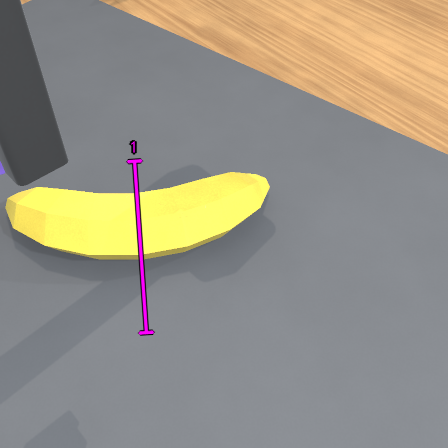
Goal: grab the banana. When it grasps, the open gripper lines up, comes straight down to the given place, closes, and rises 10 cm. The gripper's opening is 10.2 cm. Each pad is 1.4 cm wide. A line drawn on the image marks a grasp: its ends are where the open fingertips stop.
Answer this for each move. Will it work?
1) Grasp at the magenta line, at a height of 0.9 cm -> Yes
